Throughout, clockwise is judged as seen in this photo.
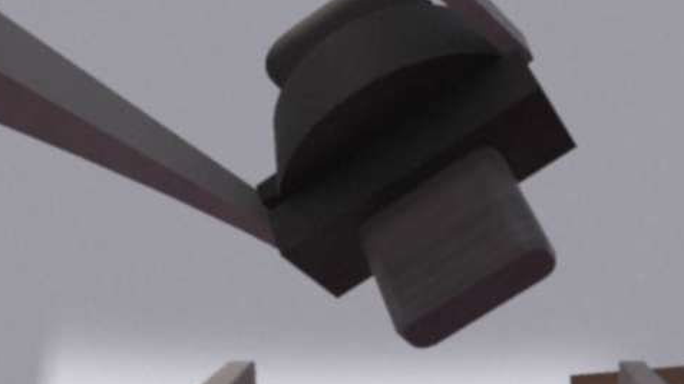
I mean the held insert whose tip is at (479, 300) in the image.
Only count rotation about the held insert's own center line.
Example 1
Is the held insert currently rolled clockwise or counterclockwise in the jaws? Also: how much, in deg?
16 degrees clockwise
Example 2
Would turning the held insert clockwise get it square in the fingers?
No
